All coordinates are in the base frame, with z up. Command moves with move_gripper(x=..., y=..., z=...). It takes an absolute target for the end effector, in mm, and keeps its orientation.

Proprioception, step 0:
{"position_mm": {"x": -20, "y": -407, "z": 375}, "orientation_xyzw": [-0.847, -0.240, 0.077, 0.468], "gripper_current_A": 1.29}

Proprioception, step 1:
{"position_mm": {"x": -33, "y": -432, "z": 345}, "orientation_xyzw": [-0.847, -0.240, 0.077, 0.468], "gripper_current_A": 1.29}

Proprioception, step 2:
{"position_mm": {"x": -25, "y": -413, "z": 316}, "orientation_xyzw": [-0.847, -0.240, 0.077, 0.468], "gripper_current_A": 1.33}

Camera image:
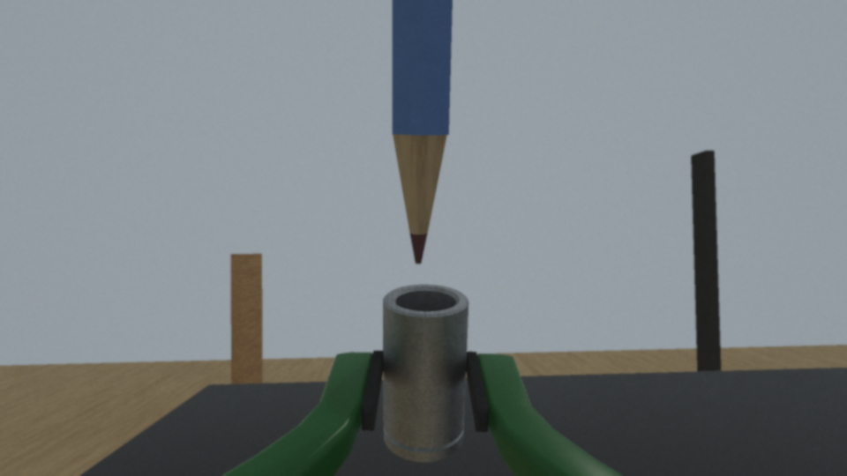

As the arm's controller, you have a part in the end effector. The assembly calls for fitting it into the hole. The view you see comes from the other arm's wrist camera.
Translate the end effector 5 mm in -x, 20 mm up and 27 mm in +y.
move_gripper(x=-30, y=-386, z=336)

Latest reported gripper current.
1.33 A
